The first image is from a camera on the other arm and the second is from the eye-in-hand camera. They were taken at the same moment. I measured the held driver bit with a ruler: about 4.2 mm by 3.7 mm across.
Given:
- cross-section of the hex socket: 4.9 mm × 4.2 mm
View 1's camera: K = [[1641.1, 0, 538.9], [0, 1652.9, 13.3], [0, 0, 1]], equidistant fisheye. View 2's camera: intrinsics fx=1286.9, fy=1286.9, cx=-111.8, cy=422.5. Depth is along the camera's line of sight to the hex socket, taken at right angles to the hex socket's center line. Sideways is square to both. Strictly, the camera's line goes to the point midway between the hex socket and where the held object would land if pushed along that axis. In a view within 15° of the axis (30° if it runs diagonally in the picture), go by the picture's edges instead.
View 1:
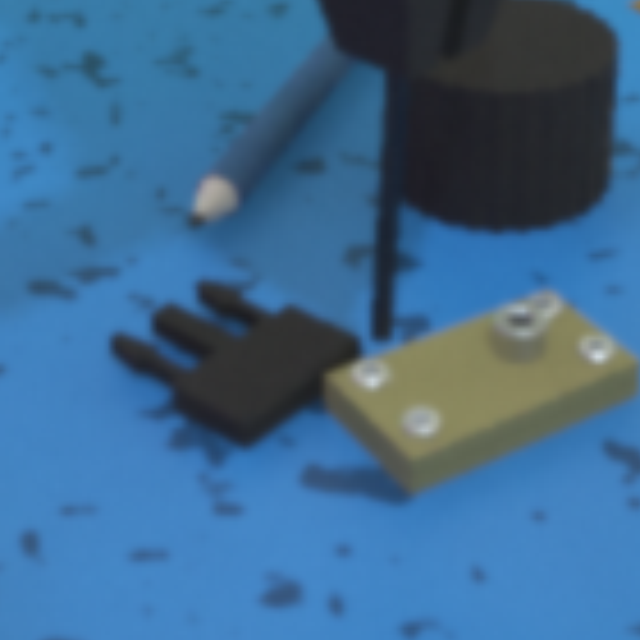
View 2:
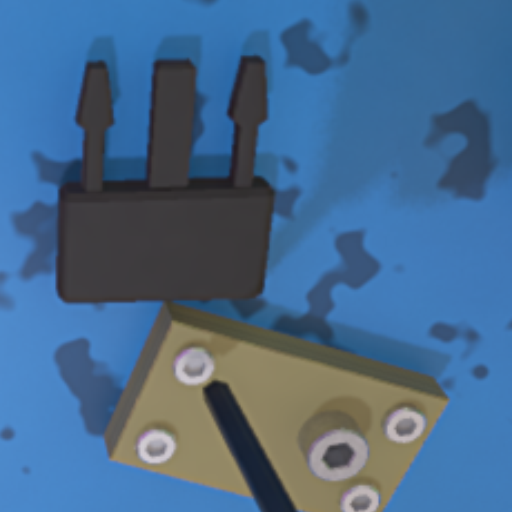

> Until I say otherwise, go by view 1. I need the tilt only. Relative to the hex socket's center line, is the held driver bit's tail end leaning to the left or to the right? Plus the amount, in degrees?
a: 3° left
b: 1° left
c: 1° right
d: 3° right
d

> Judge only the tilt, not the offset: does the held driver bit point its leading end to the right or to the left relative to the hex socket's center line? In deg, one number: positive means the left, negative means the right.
3

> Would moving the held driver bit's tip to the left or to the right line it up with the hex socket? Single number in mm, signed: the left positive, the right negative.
-22.8

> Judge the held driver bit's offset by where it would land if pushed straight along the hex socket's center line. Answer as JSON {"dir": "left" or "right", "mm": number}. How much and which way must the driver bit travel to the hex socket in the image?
{"dir": "right", "mm": 22.8}

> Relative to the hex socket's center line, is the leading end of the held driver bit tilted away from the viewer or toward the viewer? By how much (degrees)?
2° toward

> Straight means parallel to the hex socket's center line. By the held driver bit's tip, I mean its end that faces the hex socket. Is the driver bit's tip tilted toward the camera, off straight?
Yes.

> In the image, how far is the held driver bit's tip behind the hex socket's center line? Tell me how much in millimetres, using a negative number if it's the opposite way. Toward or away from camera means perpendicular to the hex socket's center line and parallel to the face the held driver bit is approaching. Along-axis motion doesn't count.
-8.6

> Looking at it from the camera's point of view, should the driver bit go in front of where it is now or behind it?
behind
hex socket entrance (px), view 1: x=519, y=318
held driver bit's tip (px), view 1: x=380, y=337
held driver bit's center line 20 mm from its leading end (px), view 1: x=387, y=231
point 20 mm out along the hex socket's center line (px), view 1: x=523, y=216
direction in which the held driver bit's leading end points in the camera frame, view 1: [-0.10, 0.92, 0.38]
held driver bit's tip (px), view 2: x=214, y=390
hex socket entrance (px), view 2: x=338, y=456
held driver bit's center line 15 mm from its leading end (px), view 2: x=243, y=445
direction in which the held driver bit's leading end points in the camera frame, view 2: [-0.05, -0.53, 0.85]
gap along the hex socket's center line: 1.7 mm
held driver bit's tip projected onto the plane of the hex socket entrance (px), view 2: x=212, y=384
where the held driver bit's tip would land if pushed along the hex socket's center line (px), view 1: x=380, y=346
